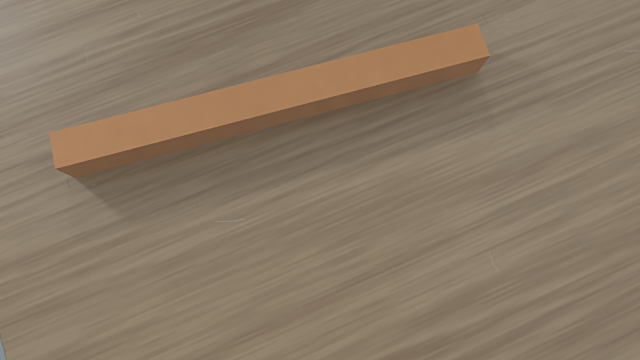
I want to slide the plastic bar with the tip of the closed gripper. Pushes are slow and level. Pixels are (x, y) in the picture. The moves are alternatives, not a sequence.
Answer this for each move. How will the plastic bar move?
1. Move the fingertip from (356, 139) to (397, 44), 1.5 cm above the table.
It slides, and turns counterclockwise by about 15° (seen from above).
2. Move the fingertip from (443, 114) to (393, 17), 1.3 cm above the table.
It slides, and turns counterclockwise by about 20° (seen from above).
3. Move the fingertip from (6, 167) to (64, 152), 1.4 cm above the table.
It slides along with almost no turn.
